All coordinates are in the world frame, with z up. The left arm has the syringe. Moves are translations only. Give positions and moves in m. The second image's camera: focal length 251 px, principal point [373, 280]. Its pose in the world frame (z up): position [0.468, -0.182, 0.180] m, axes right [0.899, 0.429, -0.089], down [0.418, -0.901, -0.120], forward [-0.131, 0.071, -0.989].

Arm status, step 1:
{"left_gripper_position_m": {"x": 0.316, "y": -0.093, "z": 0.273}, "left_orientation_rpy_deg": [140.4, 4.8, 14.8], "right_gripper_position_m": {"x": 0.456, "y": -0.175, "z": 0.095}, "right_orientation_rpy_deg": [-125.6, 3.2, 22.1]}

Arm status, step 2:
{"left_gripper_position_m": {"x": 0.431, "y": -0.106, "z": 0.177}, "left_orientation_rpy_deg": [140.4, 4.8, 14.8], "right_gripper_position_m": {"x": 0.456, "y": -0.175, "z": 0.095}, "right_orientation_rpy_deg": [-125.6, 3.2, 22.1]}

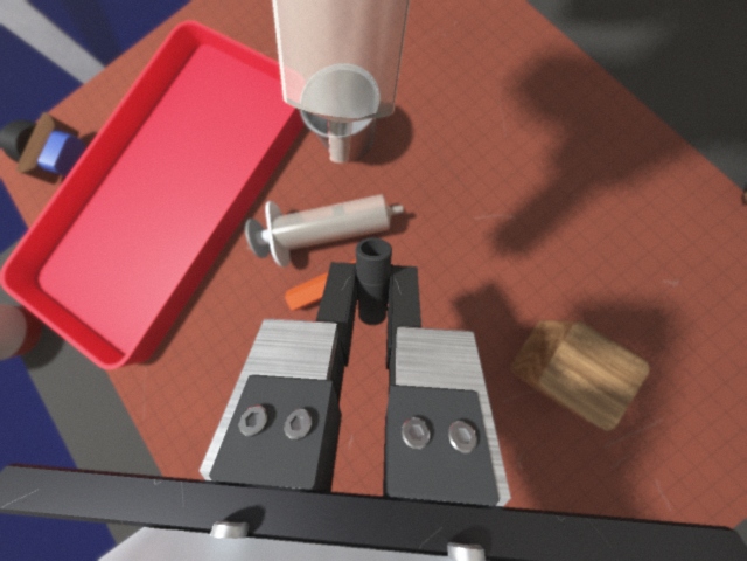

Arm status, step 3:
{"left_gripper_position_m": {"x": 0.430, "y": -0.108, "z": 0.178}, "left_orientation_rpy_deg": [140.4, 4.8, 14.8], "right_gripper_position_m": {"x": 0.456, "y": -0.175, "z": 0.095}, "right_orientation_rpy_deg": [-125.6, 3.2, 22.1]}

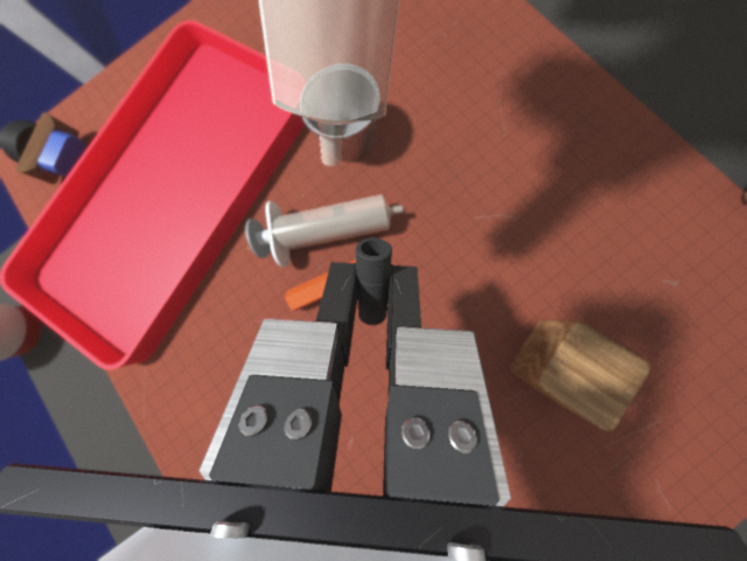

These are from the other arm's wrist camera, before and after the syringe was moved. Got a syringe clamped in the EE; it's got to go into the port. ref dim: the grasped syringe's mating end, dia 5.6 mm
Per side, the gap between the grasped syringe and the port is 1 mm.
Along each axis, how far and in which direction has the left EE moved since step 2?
{"x": -0.001, "y": -0.002, "z": 0.001}
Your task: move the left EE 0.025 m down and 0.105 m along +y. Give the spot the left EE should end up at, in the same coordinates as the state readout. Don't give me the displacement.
{"x": 0.430, "y": -0.003, "z": 0.153}
